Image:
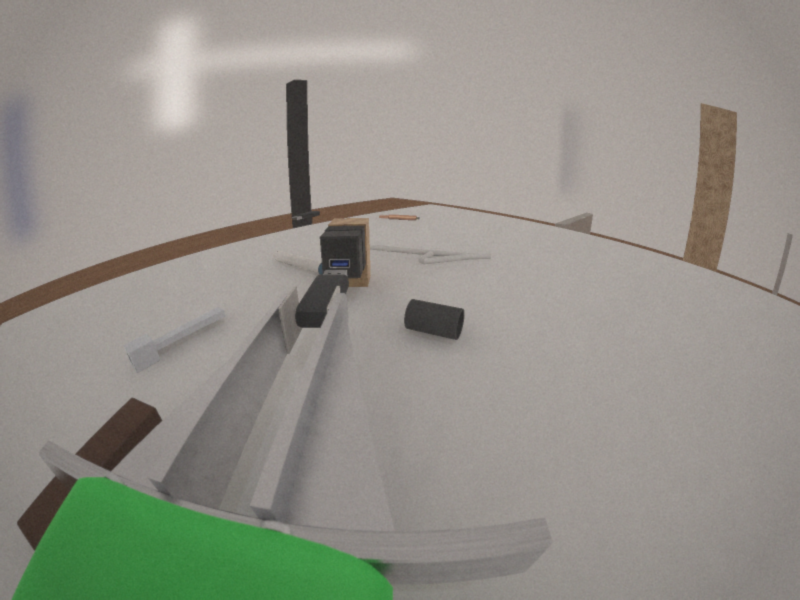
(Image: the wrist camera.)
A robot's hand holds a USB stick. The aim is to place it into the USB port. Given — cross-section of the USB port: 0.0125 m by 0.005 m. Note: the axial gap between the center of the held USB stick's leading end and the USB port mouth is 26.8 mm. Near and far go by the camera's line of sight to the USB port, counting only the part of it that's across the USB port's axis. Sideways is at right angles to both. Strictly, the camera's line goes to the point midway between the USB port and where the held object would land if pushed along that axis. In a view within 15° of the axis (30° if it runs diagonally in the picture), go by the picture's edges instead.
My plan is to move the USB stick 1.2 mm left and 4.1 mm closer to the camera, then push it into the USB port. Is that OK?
No. That move goes the wrong way. Move the USB stick 1.2 mm left and 4.1 mm farther from the camera. Then guide it straight in.
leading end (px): x=336, y=273
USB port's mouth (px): x=339, y=263
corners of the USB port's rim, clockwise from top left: x=329, y=259, x=349, y=259, x=349, y=267, x=330, y=267
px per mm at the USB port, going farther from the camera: 1.5
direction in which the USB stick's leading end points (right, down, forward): [0.00, -0.42, 0.91]
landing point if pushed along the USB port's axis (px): x=344, y=258
